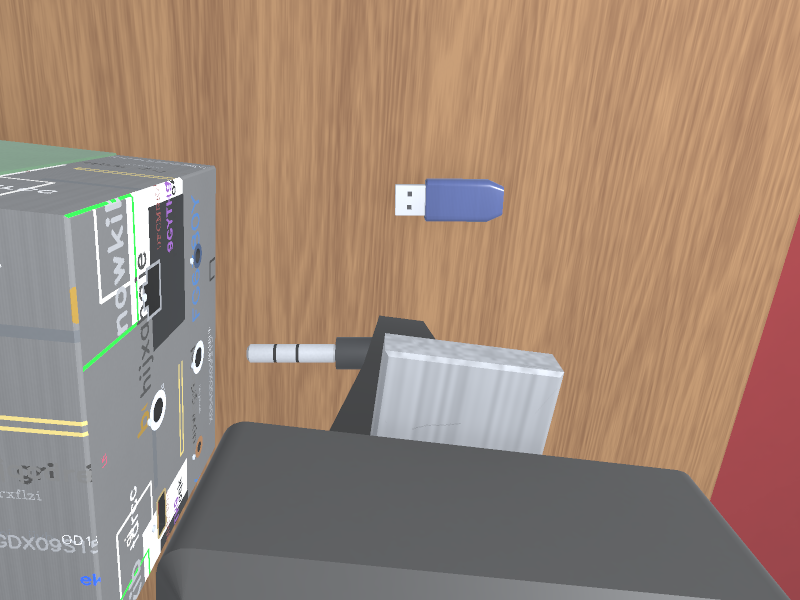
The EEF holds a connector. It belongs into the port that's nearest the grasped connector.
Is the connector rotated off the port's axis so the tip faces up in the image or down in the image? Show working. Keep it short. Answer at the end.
Tip at (248, 353)
30 mm back along its center line: (336, 353)
If it were straight, that would be at (336, 361)
The difference has a component of 8.1 px up in the image
At about 2.95 px/mm, that's 8.1 / 2.95 = 2.7 mm
Its back end leans asin(2.7 / 30) = 5° that way, so its tip points down in the image
So: Down

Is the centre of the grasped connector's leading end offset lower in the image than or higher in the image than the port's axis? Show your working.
Tip at (248, 353), port at (198, 357)
Gap along the axis ≈ 16.2 mm
Pushed straight in, it lands at (199, 348)
Its miss has a component of 8.6 px up in the image
Scale that way ≈ 3.0 px/mm
Offset = 8.6 / 3.0 = 2.9 mm
So: Higher

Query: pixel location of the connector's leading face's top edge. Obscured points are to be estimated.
(248, 346)

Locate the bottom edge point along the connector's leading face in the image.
(247, 359)

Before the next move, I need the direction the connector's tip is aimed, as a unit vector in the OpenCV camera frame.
[-1.00, 0.00, -0.02]

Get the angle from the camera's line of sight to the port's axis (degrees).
74

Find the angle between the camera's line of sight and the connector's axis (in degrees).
76

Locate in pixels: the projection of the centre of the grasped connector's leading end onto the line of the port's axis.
(246, 361)
